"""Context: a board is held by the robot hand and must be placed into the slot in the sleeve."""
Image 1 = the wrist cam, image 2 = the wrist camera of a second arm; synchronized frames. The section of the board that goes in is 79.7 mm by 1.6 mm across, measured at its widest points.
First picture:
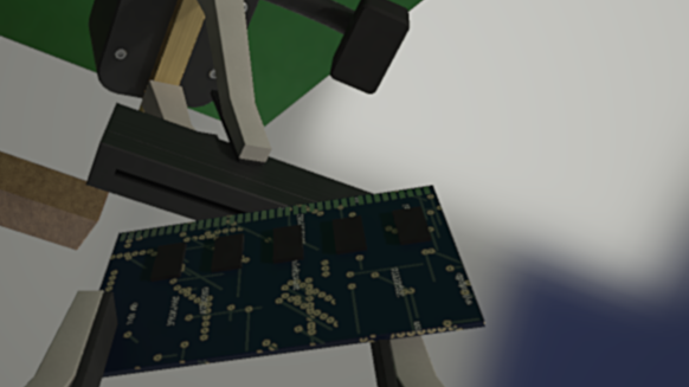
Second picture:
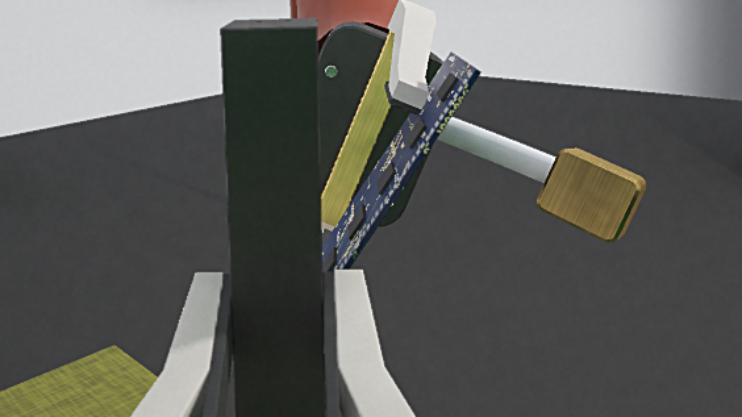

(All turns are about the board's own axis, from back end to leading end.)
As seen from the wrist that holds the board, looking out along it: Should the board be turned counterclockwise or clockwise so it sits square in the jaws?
clockwise
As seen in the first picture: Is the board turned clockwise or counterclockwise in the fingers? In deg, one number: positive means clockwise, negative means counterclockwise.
-10
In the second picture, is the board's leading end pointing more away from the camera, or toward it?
toward
